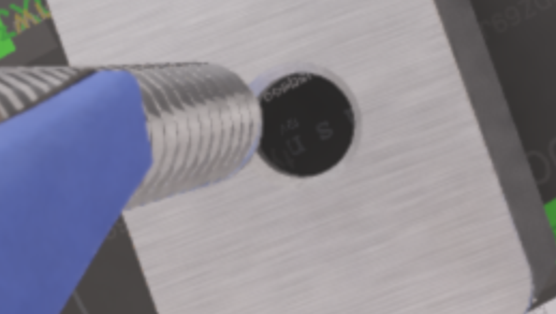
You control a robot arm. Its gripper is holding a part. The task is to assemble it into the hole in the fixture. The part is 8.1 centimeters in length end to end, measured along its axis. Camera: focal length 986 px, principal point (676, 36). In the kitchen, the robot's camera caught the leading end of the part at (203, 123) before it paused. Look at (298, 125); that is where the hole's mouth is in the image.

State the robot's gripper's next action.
Move the part 3.4 mm down in the image and 2.7 mm closer to the camera. Then push it straight in.

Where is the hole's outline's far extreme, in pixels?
(245, 135)

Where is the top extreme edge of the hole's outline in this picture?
(288, 73)

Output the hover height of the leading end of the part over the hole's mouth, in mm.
30.7 mm

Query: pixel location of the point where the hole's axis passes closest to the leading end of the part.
(223, 141)

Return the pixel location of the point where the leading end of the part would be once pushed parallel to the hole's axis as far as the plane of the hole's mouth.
(280, 110)

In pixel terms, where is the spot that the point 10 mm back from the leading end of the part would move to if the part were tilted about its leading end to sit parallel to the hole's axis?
(170, 128)
